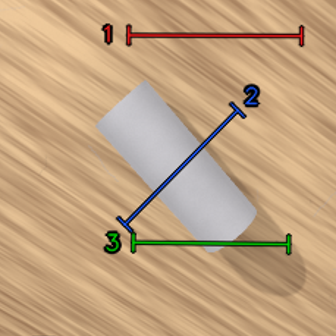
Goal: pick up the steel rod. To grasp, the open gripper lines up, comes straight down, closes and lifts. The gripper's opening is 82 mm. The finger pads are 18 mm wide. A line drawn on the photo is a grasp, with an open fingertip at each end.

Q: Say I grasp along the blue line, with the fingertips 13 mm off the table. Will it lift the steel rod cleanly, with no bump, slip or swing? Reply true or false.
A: true
